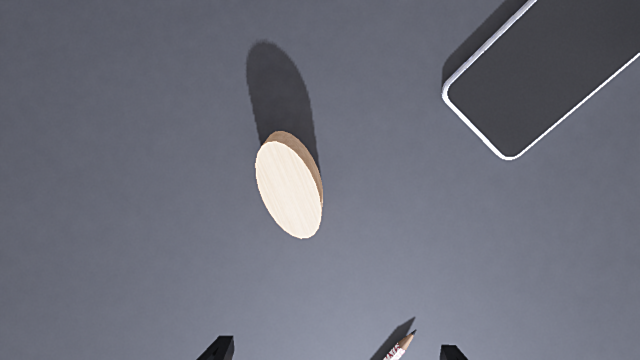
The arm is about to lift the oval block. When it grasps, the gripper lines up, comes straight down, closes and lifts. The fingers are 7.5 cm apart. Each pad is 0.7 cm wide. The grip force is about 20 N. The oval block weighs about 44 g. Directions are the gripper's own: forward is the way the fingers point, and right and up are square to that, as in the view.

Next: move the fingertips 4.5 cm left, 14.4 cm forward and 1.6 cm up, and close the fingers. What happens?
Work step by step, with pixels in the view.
Open fingertips: [223, 169] and [328, 172]
Their height above the table: 2.6 cm
Way in: clear.
The fingers overlap it by 0.4 cm from their tips.
Width at the pads: 3.9 cm
Once gripped, the pads press on it about 15° from head-on.
Weight: about 44 g
Center of mass: [291, 184], 1.4 cm horizontally from the middle of where it's gripped
The pads can hold that.
Answer: It's held firmly, and lifts cleanly.

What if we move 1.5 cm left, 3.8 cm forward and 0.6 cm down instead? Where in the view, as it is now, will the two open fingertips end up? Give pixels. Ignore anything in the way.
[225, 290] and [386, 295]

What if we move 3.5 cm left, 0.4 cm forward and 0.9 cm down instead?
[150, 349] and [342, 358]

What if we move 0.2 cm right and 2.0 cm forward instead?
[250, 307] and [432, 314]

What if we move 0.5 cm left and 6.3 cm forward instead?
[257, 252] and [401, 256]
